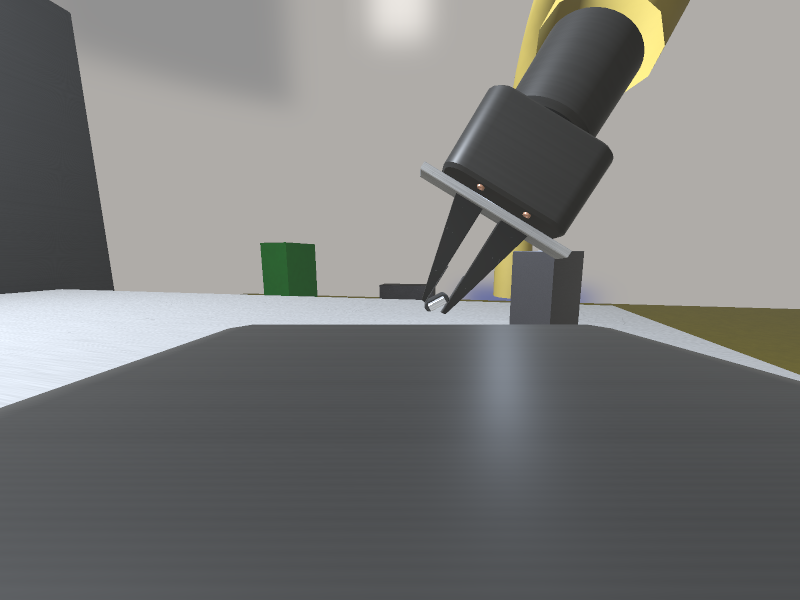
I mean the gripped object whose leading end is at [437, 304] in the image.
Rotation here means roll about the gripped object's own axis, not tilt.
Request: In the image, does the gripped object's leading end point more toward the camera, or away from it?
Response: toward

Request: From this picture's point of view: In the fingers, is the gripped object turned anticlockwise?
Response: no

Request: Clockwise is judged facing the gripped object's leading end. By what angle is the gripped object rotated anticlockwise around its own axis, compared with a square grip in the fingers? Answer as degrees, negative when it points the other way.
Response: -30.2
